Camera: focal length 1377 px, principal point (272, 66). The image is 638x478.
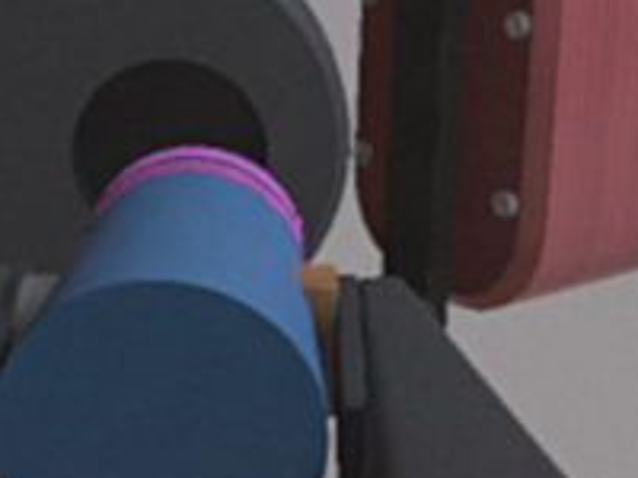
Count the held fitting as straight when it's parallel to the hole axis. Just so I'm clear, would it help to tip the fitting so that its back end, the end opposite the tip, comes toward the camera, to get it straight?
Yes
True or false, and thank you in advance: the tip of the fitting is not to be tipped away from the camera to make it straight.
False
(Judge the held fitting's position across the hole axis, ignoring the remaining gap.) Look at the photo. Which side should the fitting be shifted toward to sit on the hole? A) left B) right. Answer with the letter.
A
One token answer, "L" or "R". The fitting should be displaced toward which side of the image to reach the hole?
L
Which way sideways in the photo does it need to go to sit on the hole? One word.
left
